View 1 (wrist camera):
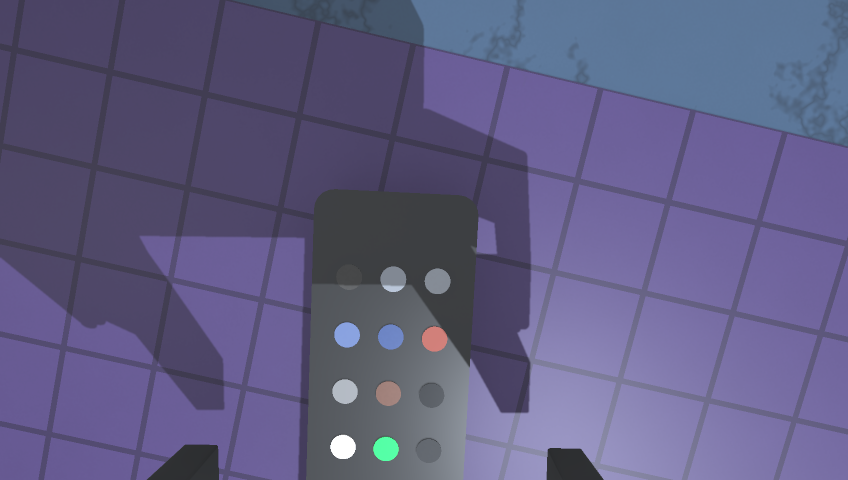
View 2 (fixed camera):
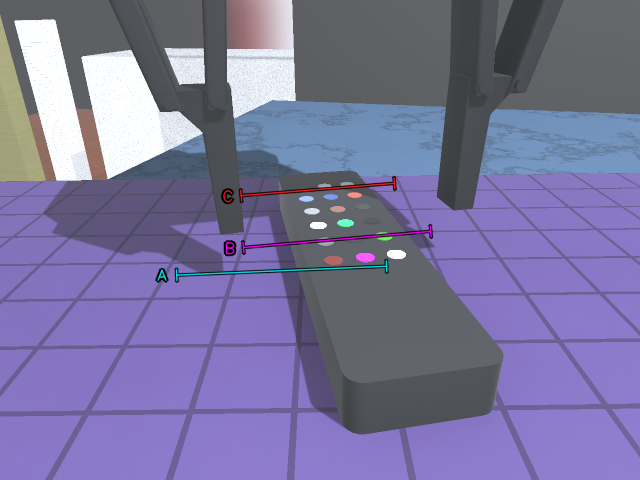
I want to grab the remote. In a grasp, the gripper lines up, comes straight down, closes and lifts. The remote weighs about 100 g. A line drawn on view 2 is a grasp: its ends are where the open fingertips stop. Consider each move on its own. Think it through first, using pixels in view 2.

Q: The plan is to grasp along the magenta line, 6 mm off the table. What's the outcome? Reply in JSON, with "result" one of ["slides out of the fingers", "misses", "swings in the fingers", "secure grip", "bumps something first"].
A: Open fingertips: (243, 247) and (430, 231)
Way in: clear.
The fingers overlap it by 12 mm from their tips.
Width at the pads: 43 mm
Once gripped, the pads press on it head-on.
Weight: about 100 g
Center of mass: (351, 254), 20 mm horizontally from the middle of where it's gripped
The pads can hold that.
Answer: {"result": "secure grip"}

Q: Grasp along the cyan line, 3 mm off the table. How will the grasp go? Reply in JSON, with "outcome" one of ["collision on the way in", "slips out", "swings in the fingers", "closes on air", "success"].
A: Open fingertips: (176, 275) and (386, 266)
Way in: a finger hits the remote at (385, 227).
Answer: {"outcome": "collision on the way in"}
